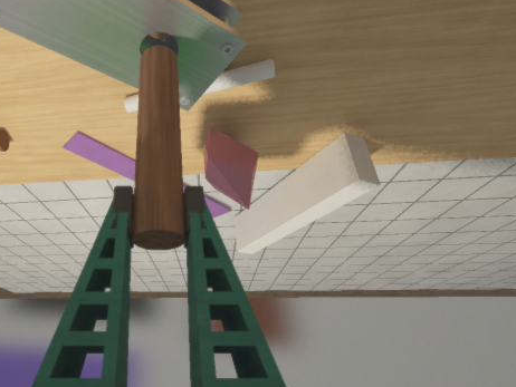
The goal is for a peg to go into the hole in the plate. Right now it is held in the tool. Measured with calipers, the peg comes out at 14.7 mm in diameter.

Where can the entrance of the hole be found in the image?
[159, 50]
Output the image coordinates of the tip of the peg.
[158, 63]
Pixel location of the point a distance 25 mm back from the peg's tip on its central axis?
[158, 109]
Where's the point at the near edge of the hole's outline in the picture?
[160, 31]
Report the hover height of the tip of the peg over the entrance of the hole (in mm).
7.5 mm
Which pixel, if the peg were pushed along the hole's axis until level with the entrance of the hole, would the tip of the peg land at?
[159, 50]
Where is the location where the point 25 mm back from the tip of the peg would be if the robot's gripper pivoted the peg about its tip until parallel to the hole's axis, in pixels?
[156, 110]
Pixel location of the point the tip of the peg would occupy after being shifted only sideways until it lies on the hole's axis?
[158, 62]
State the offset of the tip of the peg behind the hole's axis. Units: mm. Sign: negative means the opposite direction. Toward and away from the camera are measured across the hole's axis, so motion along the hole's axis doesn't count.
0.0
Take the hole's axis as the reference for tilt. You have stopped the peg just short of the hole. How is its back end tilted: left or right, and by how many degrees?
Right, 2°
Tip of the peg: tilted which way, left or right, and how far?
2° to the left
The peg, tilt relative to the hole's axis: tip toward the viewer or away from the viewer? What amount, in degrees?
Away, 1°
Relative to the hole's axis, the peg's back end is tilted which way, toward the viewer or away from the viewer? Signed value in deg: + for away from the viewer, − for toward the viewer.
-1
